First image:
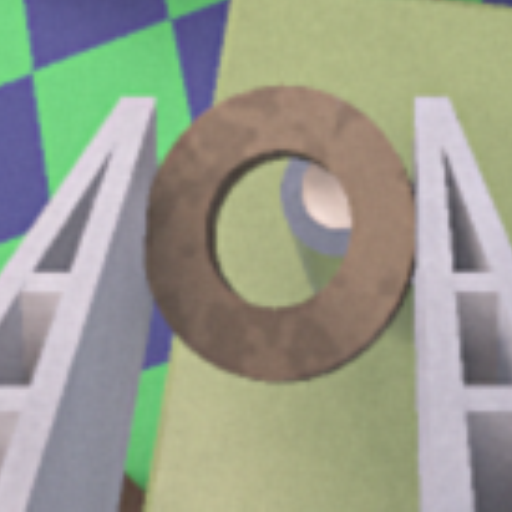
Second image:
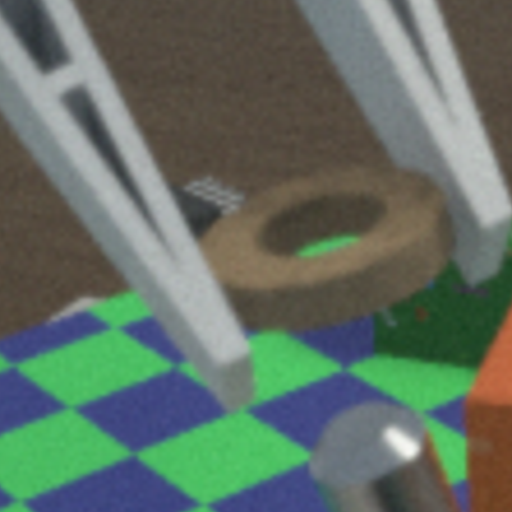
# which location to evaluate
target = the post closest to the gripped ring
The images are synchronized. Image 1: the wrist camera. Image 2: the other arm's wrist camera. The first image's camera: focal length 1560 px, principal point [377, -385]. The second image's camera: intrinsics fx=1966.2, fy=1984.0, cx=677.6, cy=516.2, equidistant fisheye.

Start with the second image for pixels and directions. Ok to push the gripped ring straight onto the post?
Not yet. Tilt the gripped ring's rear end 6° to the left, pivoting on its leading end. Move the gripped ring 3.0 mm to the left and 5.6 mm nearer to the camera. Then push it straight on.
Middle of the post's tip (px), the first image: [340, 188]
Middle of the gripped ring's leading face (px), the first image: [286, 233]
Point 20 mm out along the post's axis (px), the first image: [334, 144]
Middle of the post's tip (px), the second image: [359, 426]
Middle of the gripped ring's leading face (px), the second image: [332, 269]
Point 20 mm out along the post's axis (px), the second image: [272, 220]
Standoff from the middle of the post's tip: 11.3 mm
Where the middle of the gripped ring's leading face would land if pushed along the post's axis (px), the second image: [378, 380]
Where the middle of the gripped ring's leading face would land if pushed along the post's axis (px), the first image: [293, 251]
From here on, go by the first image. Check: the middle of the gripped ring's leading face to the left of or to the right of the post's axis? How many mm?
Left, 3.9 mm
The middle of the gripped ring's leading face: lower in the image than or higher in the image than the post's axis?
Lower
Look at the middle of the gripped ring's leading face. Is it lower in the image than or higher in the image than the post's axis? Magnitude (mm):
Lower, 5.1 mm
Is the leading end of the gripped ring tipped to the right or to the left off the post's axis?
Right
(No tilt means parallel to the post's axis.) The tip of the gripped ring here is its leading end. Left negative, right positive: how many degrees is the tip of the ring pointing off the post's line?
6°
